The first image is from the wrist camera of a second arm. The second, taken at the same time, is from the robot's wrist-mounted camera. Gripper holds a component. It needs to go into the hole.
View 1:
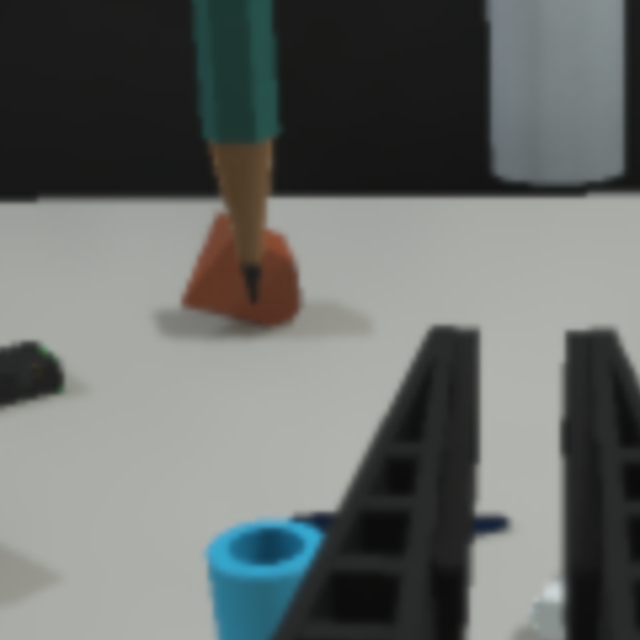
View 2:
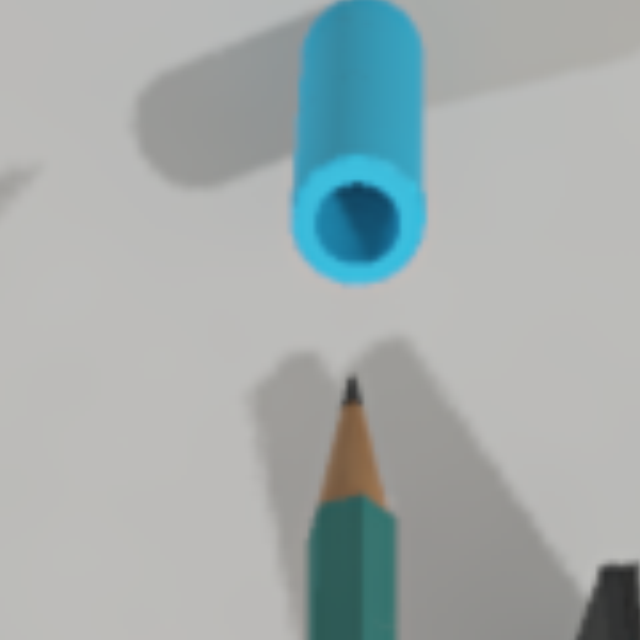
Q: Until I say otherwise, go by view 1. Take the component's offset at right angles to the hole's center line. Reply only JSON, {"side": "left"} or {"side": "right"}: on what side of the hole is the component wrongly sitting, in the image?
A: {"side": "right"}

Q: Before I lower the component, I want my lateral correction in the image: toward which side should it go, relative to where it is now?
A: The left.

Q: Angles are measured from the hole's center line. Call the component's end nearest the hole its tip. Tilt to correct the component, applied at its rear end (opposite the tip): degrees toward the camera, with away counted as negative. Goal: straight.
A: -4°

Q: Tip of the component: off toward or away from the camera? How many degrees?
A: Away, 4°

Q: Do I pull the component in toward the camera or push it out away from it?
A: Pull it in toward the camera, 3.1 mm.
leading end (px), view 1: [254, 301]
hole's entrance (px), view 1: [266, 546]
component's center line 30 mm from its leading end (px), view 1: [237, 81]
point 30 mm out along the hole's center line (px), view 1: [247, 347]
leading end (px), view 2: [352, 378]
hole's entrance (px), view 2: [357, 224]
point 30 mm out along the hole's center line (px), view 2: [353, 374]
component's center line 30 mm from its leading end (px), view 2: [351, 578]
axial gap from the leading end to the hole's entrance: 35.4 mm
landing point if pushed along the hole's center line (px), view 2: [357, 199]
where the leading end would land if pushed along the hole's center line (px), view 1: [275, 535]

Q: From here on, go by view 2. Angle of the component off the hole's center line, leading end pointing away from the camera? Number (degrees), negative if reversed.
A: -4

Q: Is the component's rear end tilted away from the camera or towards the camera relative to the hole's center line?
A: away
